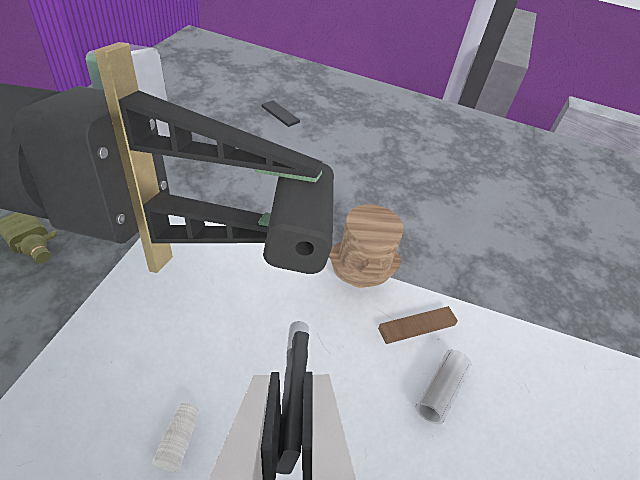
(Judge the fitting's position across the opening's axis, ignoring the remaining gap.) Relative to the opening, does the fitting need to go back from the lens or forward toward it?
Forward toward the lens, 10 mm.

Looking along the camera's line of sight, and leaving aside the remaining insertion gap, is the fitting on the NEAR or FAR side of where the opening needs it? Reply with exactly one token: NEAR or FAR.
FAR
